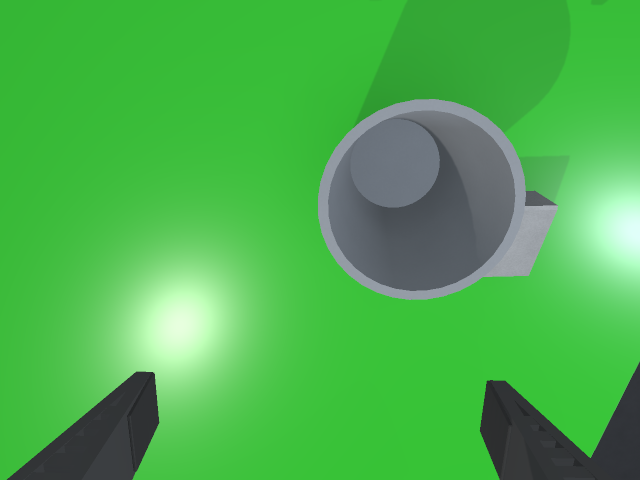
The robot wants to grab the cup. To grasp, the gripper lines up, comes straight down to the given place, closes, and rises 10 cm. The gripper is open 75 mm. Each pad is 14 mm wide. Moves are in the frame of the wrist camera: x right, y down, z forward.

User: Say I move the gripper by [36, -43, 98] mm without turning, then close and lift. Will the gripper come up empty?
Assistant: No.
